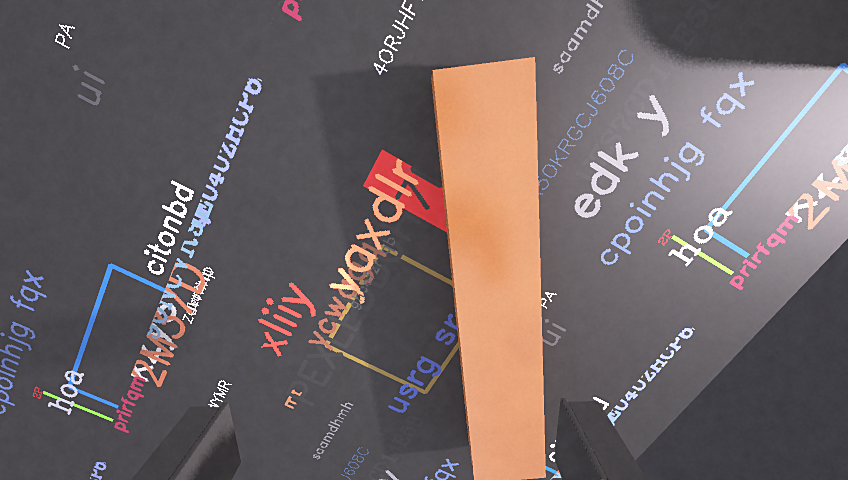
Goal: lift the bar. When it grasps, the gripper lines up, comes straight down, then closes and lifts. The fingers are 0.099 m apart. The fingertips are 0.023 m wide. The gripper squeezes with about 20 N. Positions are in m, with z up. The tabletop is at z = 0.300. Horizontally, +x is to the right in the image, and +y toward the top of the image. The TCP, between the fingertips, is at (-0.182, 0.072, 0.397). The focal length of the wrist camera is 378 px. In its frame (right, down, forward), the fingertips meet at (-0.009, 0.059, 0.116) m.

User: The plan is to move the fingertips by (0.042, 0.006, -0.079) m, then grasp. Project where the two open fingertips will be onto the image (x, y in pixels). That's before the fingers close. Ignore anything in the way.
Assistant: (392, 299) and (589, 296)

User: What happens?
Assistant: It's held firmly, and lifts cleanly.

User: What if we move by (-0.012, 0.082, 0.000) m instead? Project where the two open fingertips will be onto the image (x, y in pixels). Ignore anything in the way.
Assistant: (136, 163) and (544, 156)

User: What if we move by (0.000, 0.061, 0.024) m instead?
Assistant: (132, 280) and (629, 273)

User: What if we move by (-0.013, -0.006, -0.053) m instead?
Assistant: (263, 349) and (485, 346)

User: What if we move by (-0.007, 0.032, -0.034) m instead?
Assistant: (247, 289) and (517, 285)

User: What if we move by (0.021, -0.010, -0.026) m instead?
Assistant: (327, 400) and (587, 396)

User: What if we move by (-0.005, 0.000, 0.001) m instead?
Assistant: (218, 436) and (543, 432)

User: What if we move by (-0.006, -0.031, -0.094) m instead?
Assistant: (311, 346) and (485, 343)
